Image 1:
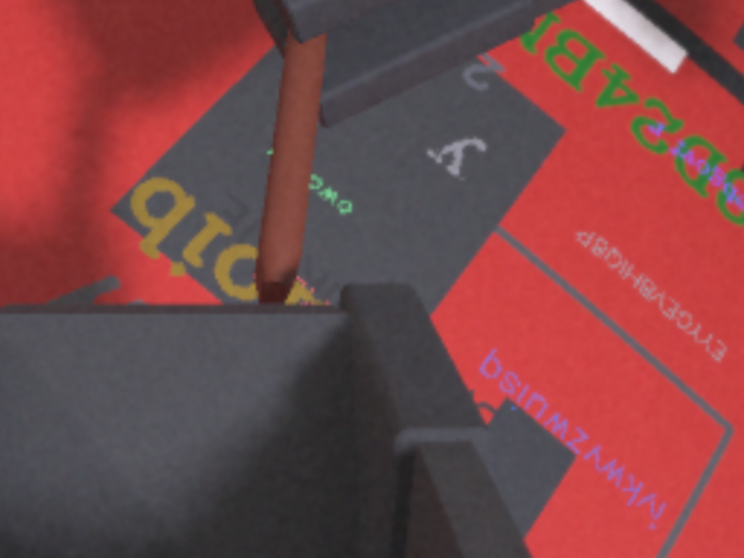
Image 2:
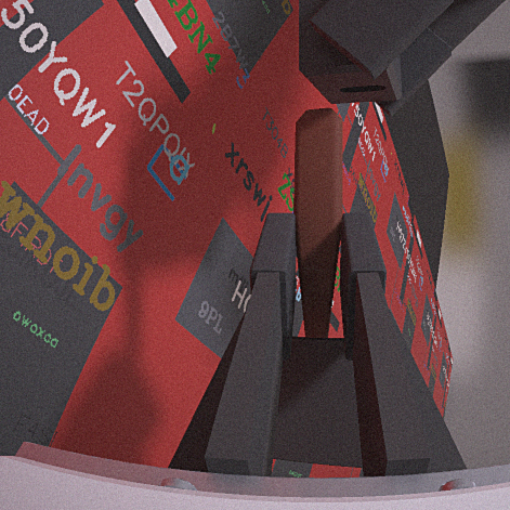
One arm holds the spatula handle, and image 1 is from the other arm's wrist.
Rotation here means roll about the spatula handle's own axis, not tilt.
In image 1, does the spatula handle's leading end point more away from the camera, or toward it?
Toward
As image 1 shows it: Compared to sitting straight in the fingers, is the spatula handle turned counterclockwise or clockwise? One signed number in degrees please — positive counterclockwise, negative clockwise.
-15
